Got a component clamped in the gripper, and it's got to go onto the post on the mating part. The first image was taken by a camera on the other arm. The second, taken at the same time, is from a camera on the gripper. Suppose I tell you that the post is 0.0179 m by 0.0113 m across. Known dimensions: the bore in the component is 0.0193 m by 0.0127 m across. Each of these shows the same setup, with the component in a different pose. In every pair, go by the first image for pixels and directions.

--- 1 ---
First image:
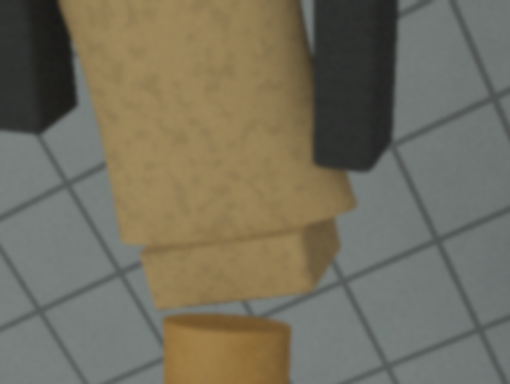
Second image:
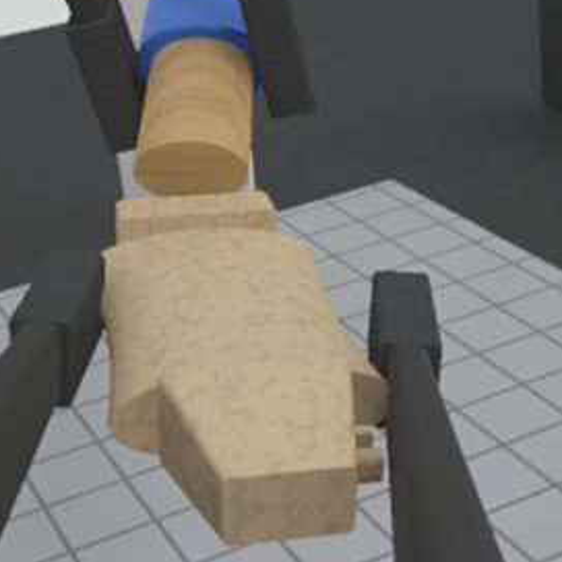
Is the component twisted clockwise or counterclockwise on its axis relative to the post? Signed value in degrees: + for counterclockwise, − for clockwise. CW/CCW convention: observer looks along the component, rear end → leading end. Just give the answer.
0

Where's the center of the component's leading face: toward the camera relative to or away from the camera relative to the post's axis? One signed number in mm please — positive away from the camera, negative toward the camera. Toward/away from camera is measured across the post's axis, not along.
10.5

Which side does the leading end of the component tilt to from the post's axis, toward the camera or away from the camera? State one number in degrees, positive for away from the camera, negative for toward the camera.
9

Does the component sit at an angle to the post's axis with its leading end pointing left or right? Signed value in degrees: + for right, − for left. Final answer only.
15

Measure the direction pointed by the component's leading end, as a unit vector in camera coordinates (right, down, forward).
[0.22, 0.86, 0.47]

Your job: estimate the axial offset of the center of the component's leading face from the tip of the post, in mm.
4.2 mm

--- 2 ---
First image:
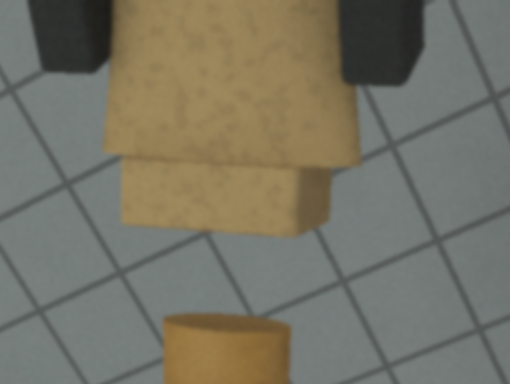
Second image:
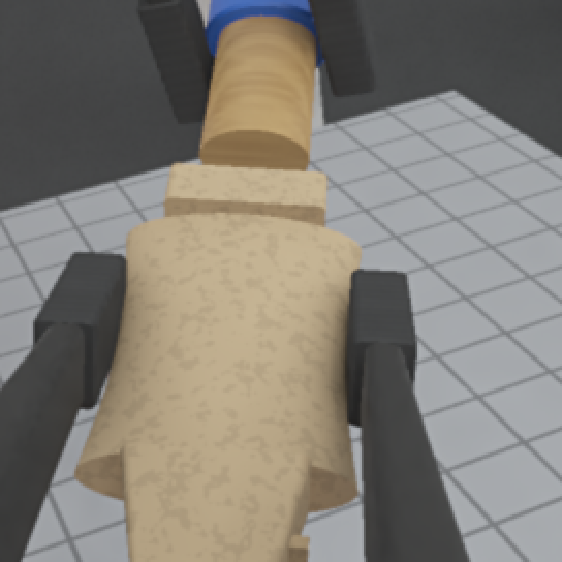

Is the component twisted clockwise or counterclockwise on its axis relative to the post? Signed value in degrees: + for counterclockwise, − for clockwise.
0

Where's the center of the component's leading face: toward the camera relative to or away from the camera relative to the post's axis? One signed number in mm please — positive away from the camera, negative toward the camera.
0.0

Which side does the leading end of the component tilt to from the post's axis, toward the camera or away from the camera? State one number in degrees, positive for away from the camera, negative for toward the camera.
0

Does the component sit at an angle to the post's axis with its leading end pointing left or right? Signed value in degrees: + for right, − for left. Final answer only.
0

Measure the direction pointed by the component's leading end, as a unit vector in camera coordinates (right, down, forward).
[-0.03, 0.95, 0.32]

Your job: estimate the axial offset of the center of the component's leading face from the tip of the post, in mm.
13.2 mm

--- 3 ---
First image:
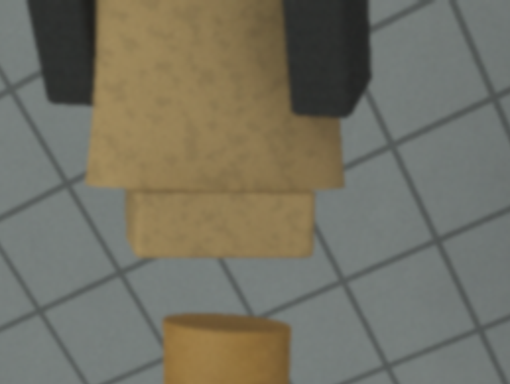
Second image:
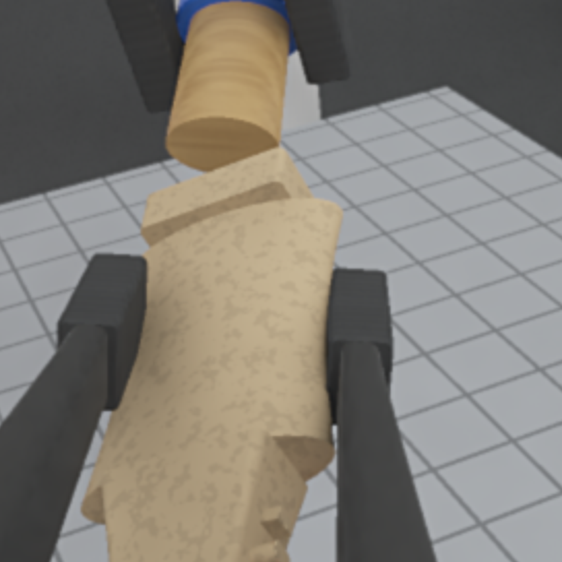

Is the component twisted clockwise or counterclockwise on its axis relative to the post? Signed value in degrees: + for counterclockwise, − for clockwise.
28

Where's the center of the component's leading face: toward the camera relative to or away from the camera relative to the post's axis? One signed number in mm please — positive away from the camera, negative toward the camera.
6.0

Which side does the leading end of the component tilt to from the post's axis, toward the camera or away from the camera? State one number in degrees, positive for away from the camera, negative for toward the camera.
0

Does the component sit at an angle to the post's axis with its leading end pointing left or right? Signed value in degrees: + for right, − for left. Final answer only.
0

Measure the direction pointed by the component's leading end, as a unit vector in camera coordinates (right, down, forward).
[-0.03, 0.95, 0.32]

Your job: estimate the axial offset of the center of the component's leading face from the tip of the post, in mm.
9.1 mm

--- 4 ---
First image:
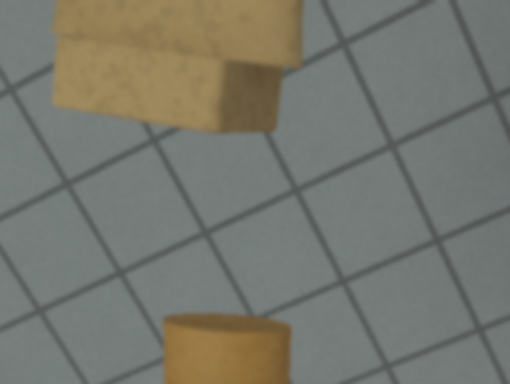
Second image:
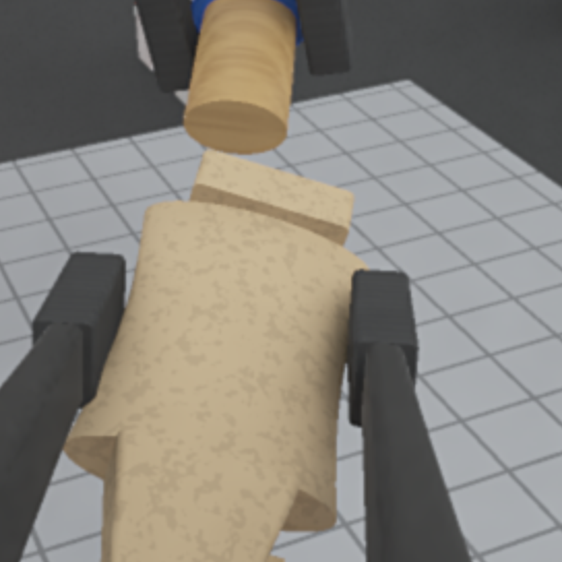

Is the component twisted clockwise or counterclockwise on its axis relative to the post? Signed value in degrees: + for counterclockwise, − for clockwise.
-9

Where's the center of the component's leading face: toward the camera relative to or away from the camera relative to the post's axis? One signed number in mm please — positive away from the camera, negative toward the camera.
-2.2

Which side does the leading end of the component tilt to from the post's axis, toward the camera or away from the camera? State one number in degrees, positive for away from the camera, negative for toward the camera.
1

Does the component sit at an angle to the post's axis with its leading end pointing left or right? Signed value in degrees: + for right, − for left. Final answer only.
-5

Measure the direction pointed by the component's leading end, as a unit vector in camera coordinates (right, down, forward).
[-0.12, 0.94, 0.33]

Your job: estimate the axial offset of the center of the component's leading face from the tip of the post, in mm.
26.4 mm

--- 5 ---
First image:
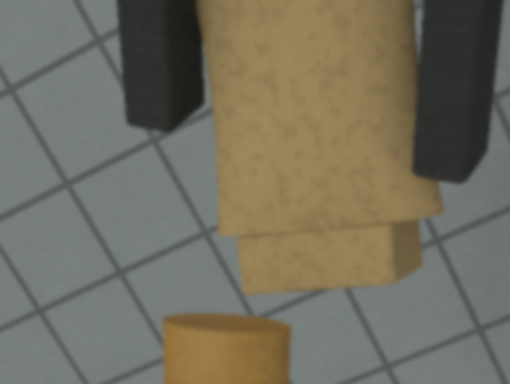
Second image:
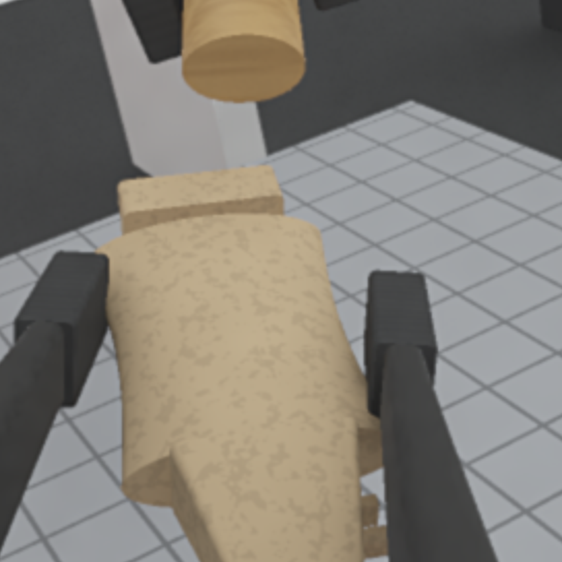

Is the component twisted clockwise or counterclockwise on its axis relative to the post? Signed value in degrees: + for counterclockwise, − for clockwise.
-3

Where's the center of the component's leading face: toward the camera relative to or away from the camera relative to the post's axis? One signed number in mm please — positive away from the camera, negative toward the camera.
20.9

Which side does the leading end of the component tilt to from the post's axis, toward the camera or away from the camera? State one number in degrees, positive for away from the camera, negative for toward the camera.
-3

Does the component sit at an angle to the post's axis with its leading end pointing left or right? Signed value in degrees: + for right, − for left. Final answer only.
9

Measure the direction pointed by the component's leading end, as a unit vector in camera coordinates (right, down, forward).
[0.12, 0.95, 0.27]

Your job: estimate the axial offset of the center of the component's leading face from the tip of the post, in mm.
2.4 mm

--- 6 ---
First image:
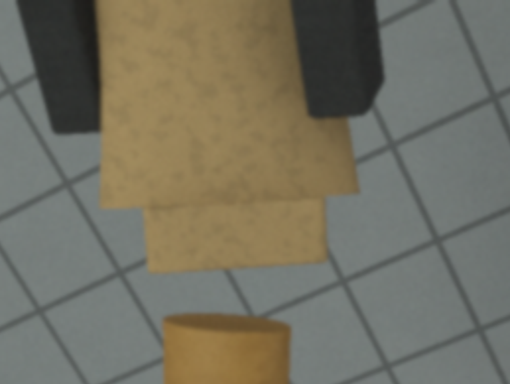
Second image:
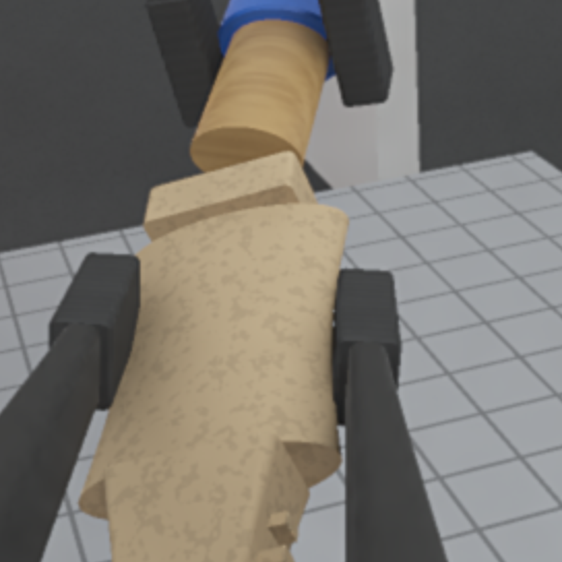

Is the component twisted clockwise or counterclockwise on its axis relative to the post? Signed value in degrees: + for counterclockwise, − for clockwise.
23

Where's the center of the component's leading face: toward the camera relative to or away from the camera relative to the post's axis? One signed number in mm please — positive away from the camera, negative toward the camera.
4.7

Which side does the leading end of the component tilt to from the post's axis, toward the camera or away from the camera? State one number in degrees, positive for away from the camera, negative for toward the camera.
-5

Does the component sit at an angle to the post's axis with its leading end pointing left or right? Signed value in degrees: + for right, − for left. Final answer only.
5

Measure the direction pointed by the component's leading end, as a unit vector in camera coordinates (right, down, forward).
[0.05, 0.97, 0.25]

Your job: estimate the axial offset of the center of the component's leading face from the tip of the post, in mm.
7.3 mm
